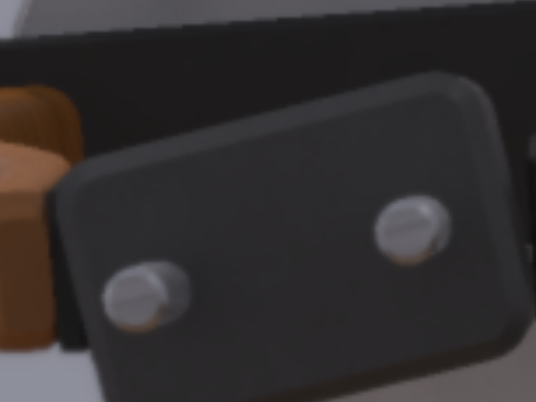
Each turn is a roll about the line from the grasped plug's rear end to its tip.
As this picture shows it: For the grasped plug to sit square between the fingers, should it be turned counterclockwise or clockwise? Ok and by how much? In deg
Clockwise, 10 deg
